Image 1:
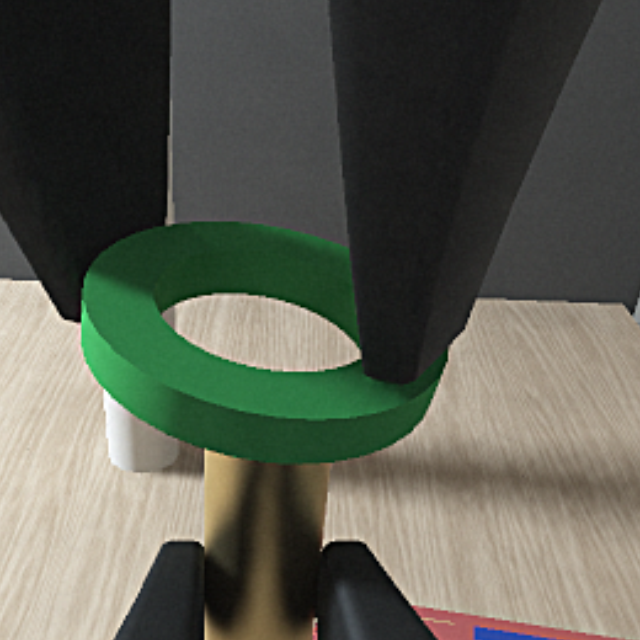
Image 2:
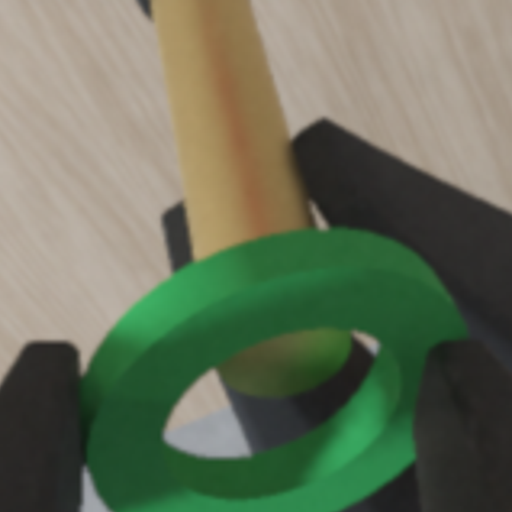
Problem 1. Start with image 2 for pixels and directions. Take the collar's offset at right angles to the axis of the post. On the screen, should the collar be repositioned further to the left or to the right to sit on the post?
It should be repositioned further to the right.

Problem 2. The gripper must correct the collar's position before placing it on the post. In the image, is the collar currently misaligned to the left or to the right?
To the left

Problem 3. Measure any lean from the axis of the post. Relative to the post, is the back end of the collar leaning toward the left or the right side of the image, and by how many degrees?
Toward the right side, 10 degrees

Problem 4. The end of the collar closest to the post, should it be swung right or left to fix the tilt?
It should be swung right.

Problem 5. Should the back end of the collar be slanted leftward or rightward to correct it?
It should be slanted leftward.

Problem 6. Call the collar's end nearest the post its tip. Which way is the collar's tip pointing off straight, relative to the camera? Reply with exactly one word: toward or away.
toward

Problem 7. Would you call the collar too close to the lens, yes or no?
Yes

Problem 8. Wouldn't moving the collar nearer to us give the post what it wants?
No
